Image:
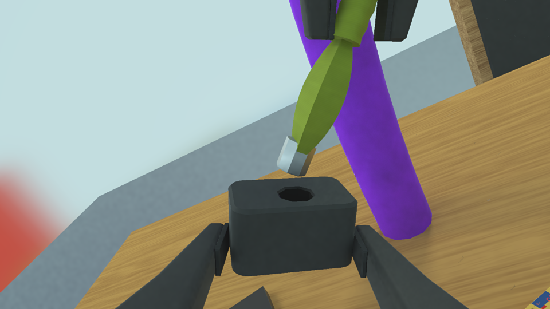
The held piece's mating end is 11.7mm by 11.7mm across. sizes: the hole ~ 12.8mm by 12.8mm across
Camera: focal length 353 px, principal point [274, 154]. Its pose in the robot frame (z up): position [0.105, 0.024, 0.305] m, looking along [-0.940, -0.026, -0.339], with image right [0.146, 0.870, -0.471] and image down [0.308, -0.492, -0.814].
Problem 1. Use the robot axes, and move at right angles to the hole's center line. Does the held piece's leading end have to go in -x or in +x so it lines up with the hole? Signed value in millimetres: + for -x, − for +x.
-5.4

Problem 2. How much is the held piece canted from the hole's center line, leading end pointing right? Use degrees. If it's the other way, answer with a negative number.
-19

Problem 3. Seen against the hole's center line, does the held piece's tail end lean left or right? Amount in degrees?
right, 19°

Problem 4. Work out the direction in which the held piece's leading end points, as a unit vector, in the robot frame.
[0.02, -0.76, -0.65]

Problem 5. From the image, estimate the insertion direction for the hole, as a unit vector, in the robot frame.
[0.00, -0.50, -0.87]

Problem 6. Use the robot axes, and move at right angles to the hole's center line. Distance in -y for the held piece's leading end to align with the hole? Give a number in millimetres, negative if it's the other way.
-1.3

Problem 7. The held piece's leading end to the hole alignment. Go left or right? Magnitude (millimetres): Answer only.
right, 2.6 mm

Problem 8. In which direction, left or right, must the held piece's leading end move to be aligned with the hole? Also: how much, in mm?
right, 2.6 mm

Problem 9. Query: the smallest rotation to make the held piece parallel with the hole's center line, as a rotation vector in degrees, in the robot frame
[20, 1, -1]

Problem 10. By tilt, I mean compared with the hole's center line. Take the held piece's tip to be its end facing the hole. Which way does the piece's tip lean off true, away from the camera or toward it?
Toward

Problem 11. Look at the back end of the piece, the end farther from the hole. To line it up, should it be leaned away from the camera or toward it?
Toward it

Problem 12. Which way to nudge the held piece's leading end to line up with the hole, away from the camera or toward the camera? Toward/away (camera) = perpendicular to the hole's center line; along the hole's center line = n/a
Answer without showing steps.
toward

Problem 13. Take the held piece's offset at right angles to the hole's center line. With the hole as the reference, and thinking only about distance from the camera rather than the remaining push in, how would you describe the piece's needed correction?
Closer to the camera
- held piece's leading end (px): [290, 170]
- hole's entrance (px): [295, 193]
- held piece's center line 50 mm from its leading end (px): [339, 49]
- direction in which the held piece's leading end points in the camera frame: [-0.35, 0.91, 0.22]
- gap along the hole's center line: 7.9 mm
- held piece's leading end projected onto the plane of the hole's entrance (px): [289, 188]
